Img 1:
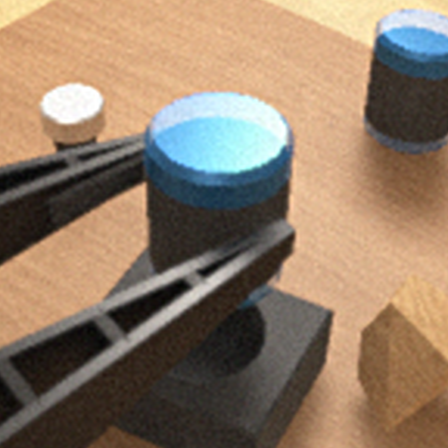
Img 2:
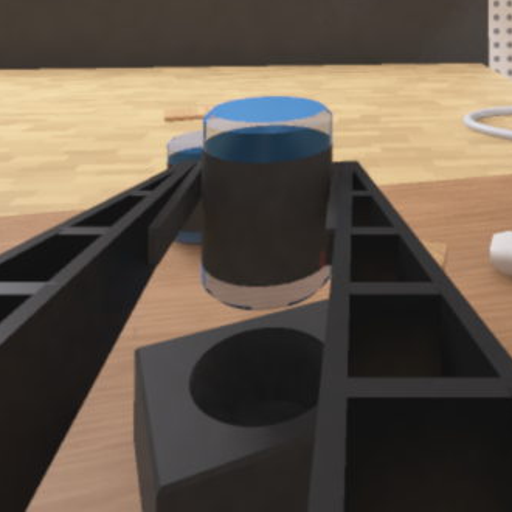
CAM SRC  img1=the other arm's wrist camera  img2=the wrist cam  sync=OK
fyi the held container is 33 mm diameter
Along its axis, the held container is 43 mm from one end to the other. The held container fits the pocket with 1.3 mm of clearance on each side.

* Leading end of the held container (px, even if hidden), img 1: (215, 267)
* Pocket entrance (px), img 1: (198, 328)
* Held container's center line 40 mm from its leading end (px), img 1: (219, 140)
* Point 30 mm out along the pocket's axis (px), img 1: (199, 246)
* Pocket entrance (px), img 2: (264, 370)
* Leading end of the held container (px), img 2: (267, 278)
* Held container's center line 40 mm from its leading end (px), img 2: (268, 120)
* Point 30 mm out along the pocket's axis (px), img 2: (264, 246)
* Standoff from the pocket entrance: 19.8 mm
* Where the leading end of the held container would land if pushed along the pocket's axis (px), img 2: (267, 357)
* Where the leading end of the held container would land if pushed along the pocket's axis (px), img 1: (214, 320)
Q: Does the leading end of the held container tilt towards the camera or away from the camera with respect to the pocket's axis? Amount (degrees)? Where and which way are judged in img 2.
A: 0 degrees
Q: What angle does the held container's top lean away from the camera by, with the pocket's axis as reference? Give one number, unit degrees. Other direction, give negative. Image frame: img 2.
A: 0
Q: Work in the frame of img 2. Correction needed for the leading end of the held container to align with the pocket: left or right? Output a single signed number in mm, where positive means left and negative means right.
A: 0.9
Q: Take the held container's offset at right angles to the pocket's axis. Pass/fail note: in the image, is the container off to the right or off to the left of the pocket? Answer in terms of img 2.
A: Off to the right
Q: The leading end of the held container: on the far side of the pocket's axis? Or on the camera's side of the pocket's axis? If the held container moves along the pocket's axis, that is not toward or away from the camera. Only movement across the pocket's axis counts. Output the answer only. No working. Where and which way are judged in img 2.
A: Far side
